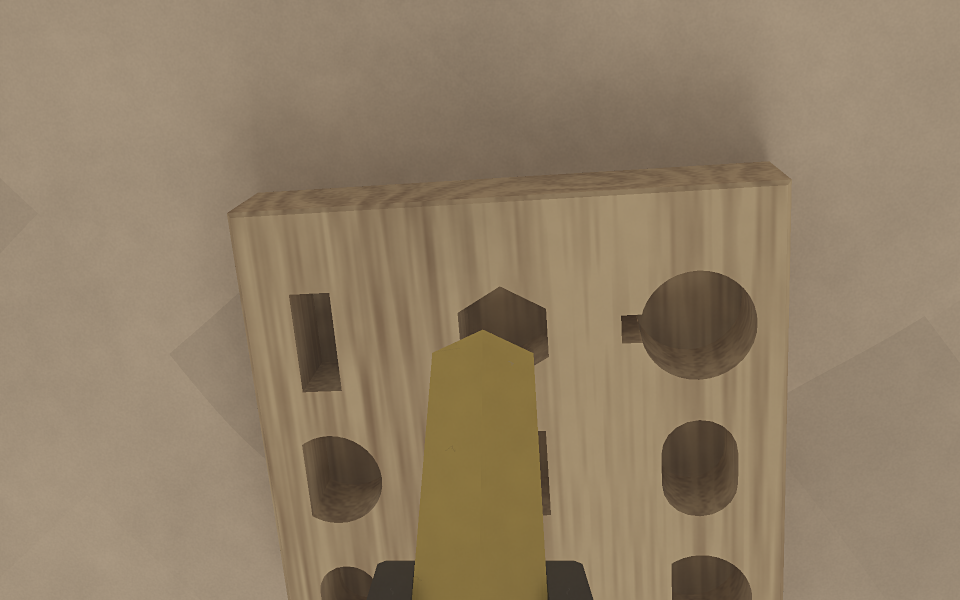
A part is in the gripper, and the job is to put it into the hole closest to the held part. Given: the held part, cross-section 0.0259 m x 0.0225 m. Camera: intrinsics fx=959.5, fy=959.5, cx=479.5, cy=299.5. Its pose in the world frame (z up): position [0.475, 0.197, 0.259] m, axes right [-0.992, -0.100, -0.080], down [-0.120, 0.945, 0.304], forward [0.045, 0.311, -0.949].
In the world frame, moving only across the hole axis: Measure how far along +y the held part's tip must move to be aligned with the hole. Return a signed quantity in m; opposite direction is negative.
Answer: +0.0013
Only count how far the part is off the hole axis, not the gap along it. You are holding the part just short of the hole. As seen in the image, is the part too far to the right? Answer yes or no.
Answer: No
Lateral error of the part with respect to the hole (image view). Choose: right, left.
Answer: Left
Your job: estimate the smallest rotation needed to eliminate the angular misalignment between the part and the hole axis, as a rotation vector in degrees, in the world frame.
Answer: [17, 6, 0]
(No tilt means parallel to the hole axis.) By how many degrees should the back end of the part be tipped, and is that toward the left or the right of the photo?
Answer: 7°, toward the left.
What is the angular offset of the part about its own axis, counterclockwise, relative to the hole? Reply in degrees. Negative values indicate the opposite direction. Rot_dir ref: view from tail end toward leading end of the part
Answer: -5
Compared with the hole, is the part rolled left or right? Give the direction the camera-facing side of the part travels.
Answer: Right
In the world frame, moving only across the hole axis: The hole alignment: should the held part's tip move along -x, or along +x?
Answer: -x
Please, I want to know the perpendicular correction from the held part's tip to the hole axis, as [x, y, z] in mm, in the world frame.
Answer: [-3.0, 1.3, 0.0]
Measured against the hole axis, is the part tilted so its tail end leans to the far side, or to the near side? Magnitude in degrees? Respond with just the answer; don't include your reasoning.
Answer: Far side, 16°
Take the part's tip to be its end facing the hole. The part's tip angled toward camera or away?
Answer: toward
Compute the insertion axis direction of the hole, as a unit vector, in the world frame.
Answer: [0.00, 0.00, -1.00]
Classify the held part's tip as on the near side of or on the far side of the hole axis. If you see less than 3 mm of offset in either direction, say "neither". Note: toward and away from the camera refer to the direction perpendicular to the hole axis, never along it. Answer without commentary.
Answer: neither
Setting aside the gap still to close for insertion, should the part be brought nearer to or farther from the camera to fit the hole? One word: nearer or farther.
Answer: farther
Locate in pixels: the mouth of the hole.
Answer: (503, 334)
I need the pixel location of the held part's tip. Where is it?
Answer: (482, 375)
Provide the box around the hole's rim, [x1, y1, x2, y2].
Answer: [457, 289, 548, 379]
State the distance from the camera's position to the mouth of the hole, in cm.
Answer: 24.7 cm
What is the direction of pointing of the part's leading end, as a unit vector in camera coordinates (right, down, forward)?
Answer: [0.01, -0.57, 0.82]
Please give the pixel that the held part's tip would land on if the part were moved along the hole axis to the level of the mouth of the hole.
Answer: (492, 329)
